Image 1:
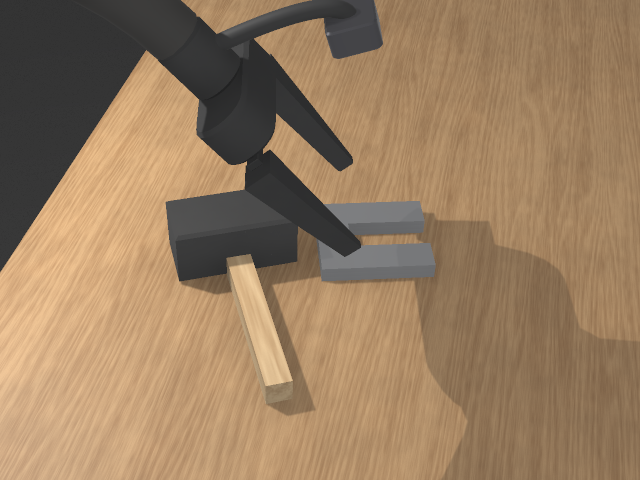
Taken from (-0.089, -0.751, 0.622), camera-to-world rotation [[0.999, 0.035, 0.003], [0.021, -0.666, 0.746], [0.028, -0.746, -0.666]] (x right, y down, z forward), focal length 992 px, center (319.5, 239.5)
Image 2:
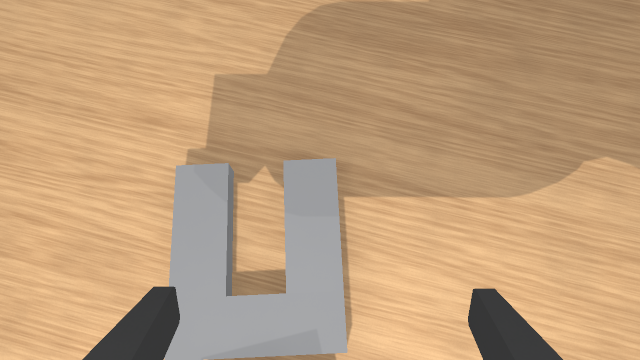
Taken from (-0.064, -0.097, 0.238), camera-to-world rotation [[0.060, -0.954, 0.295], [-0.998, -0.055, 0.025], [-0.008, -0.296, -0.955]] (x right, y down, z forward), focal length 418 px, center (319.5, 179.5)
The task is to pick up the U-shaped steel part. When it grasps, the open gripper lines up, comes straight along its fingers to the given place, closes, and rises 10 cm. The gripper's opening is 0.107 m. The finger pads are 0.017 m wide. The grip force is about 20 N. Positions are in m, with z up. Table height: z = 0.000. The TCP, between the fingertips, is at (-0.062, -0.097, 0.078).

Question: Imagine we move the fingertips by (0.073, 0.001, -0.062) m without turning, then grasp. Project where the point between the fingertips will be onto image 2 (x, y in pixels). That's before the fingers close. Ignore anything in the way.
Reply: (330, 168)

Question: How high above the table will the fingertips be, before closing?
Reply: 0.017 m

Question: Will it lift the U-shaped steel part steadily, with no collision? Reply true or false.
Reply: false
